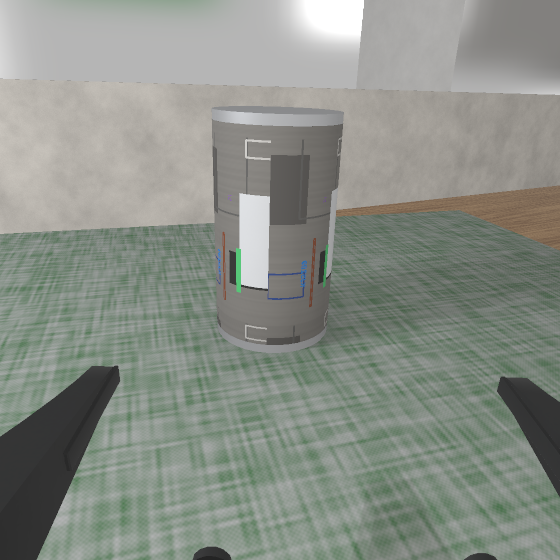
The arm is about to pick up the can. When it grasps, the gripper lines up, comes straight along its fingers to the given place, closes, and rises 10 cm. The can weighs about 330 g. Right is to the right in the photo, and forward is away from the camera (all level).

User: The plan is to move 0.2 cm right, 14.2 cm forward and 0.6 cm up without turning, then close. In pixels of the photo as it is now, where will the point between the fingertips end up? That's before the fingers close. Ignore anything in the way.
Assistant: (299, 216)

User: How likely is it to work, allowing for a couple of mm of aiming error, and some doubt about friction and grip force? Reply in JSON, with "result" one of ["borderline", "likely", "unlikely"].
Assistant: {"result": "likely"}

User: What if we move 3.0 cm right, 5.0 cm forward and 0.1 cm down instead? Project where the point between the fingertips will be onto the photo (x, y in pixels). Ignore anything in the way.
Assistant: (381, 303)

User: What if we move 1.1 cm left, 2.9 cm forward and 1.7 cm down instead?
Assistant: (269, 367)
